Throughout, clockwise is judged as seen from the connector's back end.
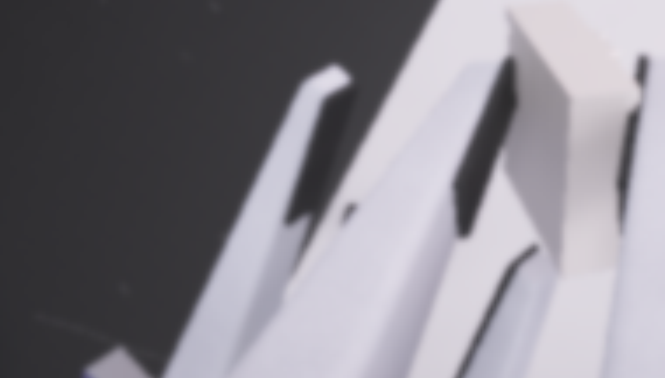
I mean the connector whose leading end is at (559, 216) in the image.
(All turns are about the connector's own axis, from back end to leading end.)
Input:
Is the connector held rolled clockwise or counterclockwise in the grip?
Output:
Counterclockwise
